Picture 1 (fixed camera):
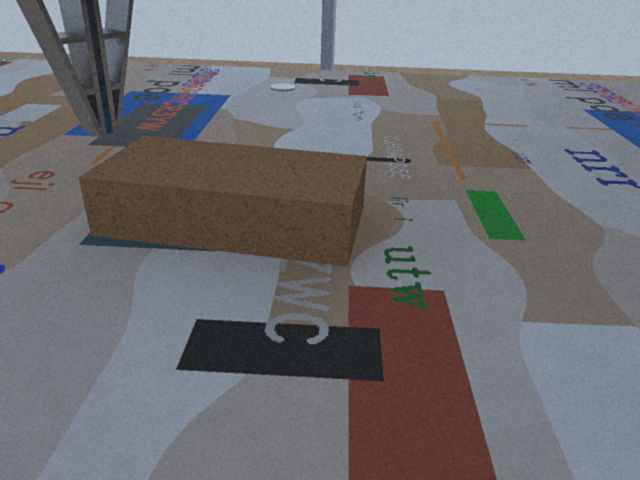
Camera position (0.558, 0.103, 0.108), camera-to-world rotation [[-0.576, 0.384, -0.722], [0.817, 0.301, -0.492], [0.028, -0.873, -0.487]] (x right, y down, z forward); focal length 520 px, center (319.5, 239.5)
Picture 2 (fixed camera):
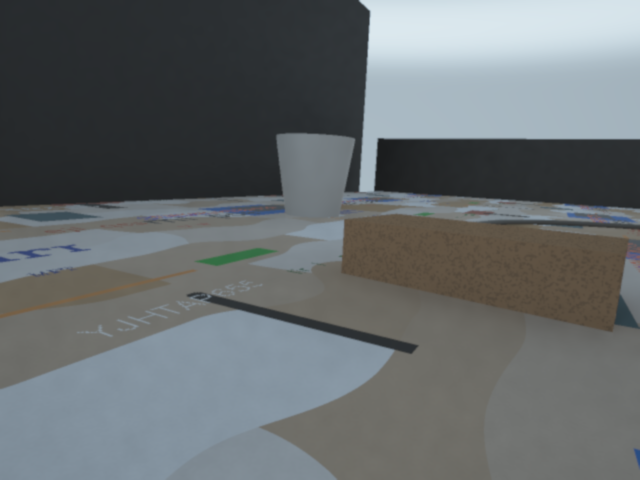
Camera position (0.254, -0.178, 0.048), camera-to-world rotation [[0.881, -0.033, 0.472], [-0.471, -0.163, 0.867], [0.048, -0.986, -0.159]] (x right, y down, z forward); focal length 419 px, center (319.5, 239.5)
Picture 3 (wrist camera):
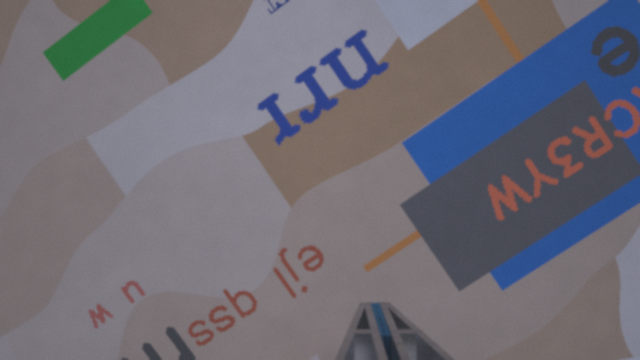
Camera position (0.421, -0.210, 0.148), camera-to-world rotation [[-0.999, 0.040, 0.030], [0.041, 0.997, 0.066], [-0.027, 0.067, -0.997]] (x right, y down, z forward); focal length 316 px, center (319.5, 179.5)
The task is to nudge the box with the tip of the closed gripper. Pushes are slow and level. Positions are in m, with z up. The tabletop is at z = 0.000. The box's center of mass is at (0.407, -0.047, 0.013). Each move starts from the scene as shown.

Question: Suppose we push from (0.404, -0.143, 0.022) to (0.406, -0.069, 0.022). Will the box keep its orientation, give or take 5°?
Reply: Yes.

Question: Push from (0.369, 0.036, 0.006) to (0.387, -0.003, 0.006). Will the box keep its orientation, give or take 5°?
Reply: Yes.

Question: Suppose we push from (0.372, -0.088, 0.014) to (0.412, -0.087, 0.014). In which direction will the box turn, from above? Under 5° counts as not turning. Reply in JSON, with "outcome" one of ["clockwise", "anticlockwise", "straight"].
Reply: {"outcome": "anticlockwise"}

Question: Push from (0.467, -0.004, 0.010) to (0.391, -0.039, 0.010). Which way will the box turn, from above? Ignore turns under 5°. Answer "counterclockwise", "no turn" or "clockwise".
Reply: counterclockwise

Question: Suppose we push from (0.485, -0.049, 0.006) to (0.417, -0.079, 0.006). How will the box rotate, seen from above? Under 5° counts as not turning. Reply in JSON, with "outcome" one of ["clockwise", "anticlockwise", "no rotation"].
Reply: {"outcome": "clockwise"}

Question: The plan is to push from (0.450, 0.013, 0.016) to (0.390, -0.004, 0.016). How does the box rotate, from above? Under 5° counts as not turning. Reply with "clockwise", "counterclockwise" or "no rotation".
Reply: counterclockwise

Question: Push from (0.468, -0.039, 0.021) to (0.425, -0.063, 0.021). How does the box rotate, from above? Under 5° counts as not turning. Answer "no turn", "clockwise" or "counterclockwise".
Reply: clockwise
